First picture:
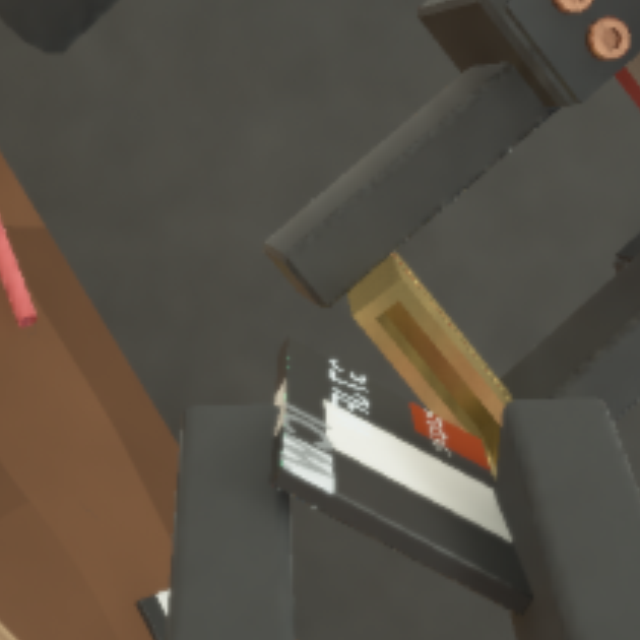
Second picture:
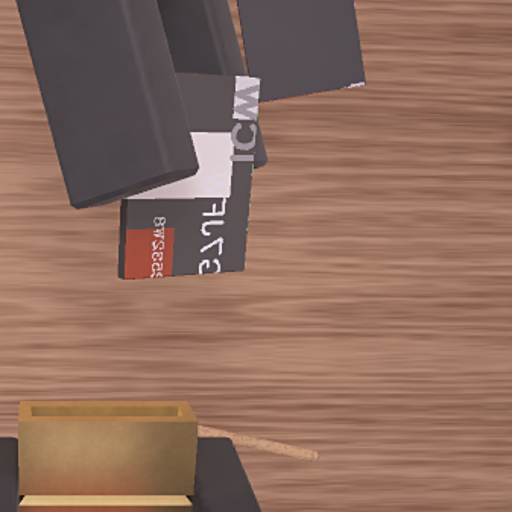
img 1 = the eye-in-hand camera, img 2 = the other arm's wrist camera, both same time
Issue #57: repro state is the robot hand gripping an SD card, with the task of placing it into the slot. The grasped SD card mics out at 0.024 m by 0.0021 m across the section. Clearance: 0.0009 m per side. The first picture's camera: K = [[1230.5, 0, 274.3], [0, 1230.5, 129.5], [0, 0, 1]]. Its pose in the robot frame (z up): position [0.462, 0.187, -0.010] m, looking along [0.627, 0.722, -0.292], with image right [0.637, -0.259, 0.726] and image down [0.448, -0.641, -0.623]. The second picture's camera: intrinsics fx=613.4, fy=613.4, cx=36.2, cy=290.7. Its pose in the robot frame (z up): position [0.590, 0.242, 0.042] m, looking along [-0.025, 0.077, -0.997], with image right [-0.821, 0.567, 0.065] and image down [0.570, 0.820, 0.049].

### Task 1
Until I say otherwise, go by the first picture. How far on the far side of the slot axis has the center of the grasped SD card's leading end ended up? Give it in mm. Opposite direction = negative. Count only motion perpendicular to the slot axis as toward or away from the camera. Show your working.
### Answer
The first picture: leading end at x=379, y=395, slot at x=448, y=385
The second picture: leading end at x=183, y=274, slot at x=105, y=411
Let g be the gap along the axis, d the offset away from the first picture's camera, and s the offset to the right in the first picture
s ≈ -8.0 mm
In the first picture it looks -1.8 mm out along the axis: 0.37 g + 0.93 d + 0.06 s = -1.8
In the second picture it looks 23.2 mm out along the axis: 0.9 g + 0.09 d - 0.42 s = 23.2
Solving: g = 23.1 mm, d = -10.6 mm
Final answer: -10.6
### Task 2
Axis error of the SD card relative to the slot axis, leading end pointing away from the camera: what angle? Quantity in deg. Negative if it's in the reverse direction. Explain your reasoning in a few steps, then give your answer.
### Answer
Leading end at x=379, y=395
30 mm back along its center line: x=401, y=530
If it were straight, that would be at x=414, y=524
The difference has a component of 1.2 px away from the camera
At about 11.15 px/mm, that's 1.2 / 11.15 = 0.1 mm
Its rear end leans asin(0.1 / 30) = 0° that way
Final answer: 0
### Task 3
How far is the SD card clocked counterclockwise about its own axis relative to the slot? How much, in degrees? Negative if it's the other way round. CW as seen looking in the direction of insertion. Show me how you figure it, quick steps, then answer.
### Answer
Across its leading end, its midline runs from x=283, y=343 to x=475, y=446
Matched to the slot, that would run from x=311, y=311 to x=447, y=477
So it's rolled about 23° counterclockwise
Final answer: 23
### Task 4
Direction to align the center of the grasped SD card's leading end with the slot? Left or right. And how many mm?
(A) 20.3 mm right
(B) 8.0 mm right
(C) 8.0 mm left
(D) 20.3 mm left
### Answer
B
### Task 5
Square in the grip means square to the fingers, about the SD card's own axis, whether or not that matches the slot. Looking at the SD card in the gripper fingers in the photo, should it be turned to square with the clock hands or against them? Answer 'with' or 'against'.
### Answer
against
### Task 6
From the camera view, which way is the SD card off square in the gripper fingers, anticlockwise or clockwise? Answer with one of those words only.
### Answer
clockwise
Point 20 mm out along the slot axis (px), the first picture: x=475, y=448
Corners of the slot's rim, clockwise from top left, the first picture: x=375, y=318, x=398, y=300, x=520, y=450, x=497, y=468
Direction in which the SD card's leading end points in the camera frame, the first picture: [0.02, -0.17, 0.99]
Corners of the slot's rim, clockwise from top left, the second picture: x=30, y=406, x=178, y=406, x=183, y=416, x=30, y=416
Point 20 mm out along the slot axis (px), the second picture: x=109, y=298
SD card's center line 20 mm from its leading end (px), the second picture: x=190, y=152
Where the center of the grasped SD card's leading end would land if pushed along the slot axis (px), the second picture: x=175, y=401
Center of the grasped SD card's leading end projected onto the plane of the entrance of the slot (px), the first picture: x=362, y=329
